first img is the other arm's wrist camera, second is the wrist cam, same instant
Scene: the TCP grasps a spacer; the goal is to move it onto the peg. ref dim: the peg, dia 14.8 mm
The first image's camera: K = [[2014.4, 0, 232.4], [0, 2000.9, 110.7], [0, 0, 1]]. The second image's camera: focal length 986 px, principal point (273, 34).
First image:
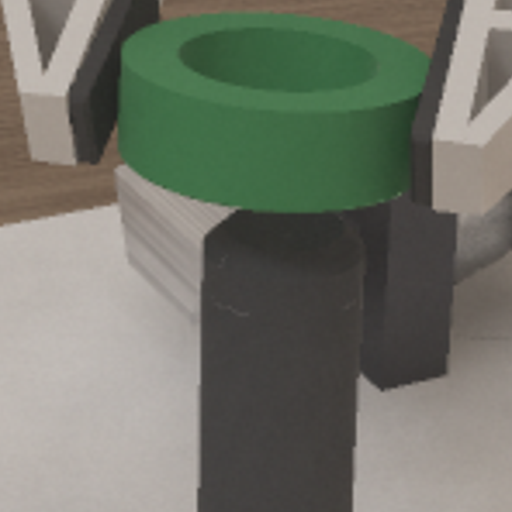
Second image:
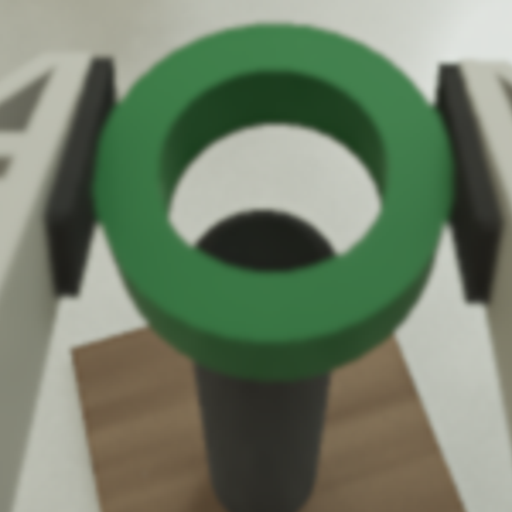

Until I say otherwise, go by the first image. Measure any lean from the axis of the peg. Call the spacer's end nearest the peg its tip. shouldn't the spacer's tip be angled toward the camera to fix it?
no
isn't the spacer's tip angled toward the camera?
yes
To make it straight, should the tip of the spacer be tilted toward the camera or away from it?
The tip should be tilted 2° away from the camera.
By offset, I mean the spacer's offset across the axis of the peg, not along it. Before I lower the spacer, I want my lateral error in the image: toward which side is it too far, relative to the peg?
The left.
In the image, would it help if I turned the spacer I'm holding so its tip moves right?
Yes
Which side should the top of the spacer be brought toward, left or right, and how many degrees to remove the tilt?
Left, 2°
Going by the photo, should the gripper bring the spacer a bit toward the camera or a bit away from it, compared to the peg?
A bit away from the camera, 1 mm.
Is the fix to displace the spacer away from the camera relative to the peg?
Yes
